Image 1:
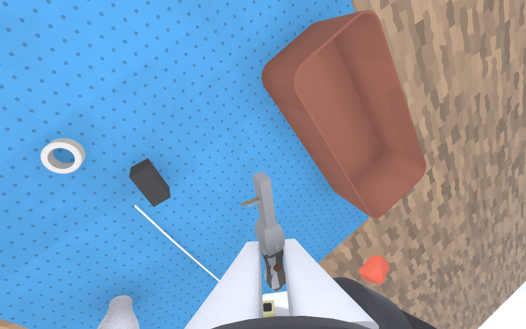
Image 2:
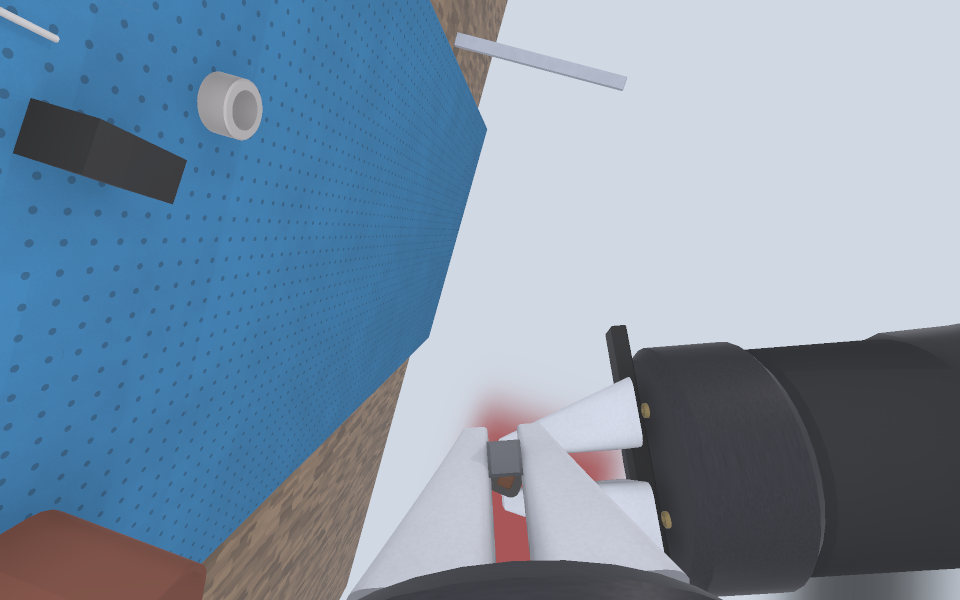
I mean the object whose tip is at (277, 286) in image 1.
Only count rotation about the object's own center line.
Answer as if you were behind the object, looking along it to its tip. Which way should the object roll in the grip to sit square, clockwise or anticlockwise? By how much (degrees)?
Clockwise, 25°

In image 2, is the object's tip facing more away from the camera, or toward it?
Toward

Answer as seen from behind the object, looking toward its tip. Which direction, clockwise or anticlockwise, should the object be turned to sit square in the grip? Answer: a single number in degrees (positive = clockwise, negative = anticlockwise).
+25
